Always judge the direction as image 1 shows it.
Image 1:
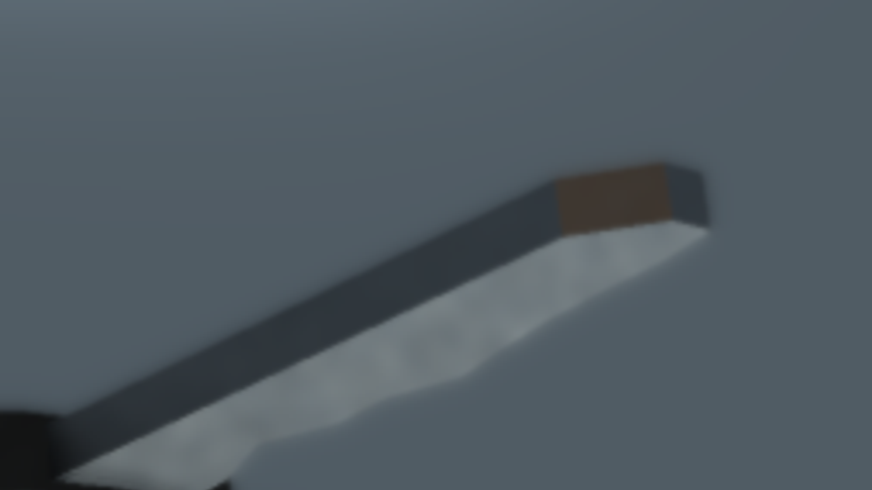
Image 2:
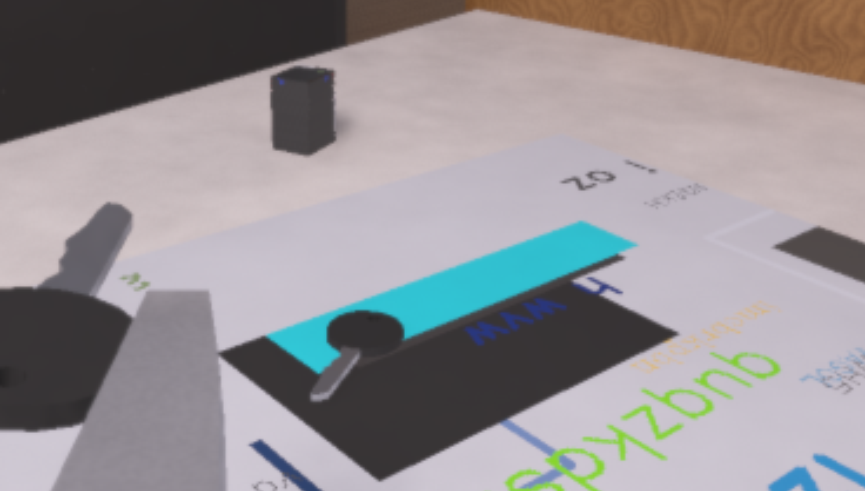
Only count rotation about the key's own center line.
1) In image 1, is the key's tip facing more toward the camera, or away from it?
toward

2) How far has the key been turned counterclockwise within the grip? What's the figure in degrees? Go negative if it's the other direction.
10
